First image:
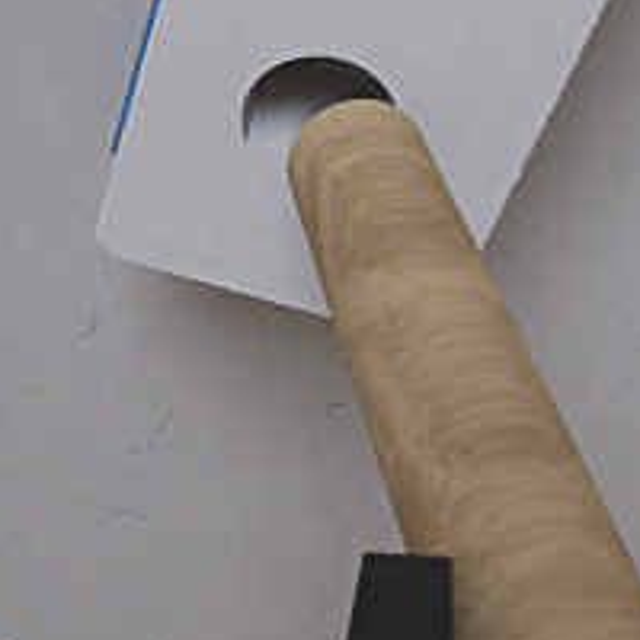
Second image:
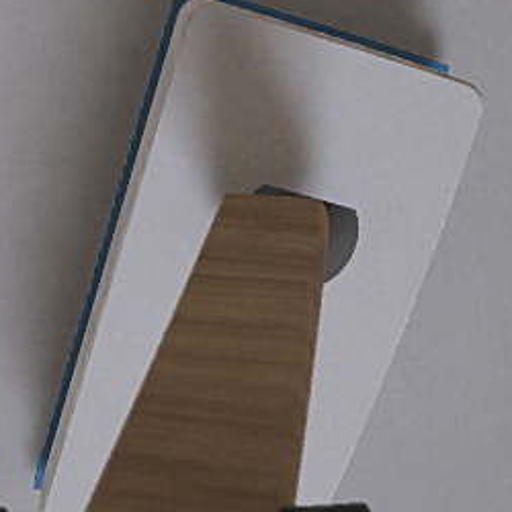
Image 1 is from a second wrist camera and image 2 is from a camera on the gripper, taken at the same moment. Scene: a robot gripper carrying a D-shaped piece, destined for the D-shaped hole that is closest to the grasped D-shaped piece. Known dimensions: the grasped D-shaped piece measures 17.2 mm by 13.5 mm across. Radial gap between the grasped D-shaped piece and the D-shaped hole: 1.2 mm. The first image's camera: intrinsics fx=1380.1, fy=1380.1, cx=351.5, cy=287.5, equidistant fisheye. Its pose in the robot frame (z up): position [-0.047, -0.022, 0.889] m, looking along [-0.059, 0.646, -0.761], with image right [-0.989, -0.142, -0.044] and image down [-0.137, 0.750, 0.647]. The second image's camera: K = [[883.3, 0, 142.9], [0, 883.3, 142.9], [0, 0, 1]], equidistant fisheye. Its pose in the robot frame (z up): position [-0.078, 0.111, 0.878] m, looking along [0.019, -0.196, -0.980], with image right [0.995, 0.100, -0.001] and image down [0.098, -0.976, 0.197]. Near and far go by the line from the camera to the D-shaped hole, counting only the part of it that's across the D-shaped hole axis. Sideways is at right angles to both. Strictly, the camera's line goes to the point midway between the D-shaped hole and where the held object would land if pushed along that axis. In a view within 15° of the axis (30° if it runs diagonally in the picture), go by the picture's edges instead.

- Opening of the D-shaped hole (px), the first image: (319,124)
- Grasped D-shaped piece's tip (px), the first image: (356,162)
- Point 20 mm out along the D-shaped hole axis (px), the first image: (308,223)
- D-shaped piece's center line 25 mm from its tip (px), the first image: (402,275)
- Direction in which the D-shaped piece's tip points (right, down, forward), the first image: [-0.19, -0.56, 0.81]
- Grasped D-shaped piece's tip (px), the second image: (272,226)
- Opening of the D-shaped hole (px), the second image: (298,233)
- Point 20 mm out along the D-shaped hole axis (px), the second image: (322,276)
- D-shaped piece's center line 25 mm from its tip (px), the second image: (252,303)
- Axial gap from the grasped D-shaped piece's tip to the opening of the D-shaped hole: 4 mm
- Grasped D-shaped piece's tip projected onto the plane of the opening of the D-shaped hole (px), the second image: (268,218)
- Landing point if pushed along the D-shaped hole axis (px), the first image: (358,142)

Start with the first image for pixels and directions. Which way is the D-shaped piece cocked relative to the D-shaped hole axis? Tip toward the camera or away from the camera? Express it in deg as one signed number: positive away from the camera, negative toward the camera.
6.9

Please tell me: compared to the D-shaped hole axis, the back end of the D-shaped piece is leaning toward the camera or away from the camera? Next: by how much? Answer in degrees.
6.9° toward

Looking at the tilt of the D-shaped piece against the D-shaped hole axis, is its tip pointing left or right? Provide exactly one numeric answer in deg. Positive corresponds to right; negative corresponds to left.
-13.2

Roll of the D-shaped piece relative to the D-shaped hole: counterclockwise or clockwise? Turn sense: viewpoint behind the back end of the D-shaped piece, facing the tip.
Counterclockwise

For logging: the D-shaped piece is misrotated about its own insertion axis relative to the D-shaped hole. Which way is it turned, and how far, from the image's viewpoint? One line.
counterclockwise 16.0 degrees

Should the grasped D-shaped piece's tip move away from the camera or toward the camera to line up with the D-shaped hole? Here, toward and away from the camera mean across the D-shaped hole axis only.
Toward

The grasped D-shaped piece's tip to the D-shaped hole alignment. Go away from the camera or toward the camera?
Toward

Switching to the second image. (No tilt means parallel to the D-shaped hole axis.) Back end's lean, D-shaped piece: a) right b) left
b

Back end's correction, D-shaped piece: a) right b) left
a

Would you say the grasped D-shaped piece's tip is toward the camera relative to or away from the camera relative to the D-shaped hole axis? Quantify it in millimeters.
4 mm toward

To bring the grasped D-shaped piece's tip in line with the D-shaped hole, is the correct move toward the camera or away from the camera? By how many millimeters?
4 mm away

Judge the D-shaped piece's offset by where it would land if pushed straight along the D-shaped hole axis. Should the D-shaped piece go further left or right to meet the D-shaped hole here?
right
